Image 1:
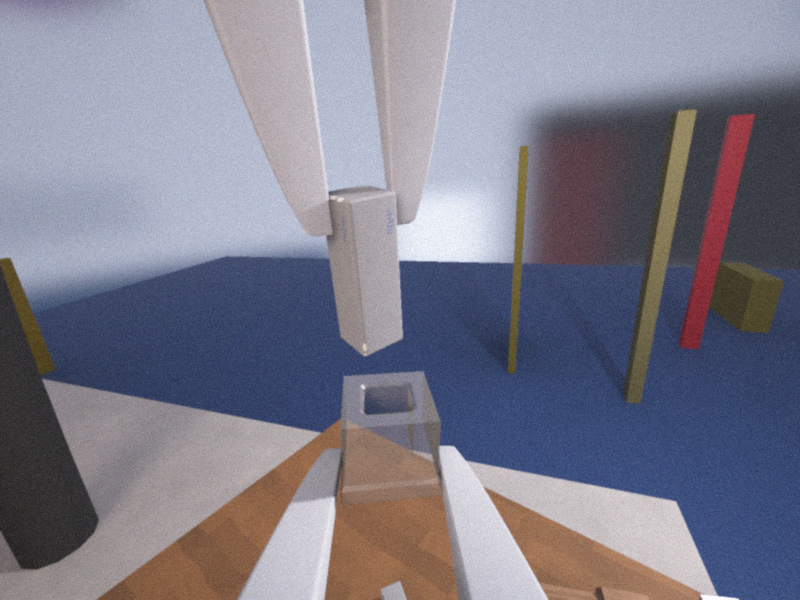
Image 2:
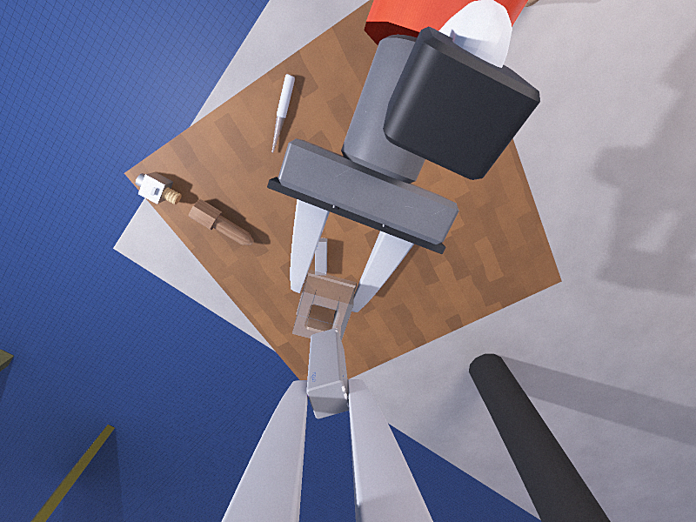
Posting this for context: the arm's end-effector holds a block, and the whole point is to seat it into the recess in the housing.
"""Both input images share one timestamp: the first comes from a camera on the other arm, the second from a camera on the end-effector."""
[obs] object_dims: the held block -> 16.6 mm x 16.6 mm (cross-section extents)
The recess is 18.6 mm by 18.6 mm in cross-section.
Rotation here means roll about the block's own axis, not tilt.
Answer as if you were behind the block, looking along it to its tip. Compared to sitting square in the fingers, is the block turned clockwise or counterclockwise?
Counterclockwise
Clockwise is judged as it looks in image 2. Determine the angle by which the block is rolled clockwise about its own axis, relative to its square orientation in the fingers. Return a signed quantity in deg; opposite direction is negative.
-16
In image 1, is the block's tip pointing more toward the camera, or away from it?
Away
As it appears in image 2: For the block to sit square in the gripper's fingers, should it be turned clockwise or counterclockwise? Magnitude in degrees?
Clockwise, 16°
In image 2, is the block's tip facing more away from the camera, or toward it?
Away
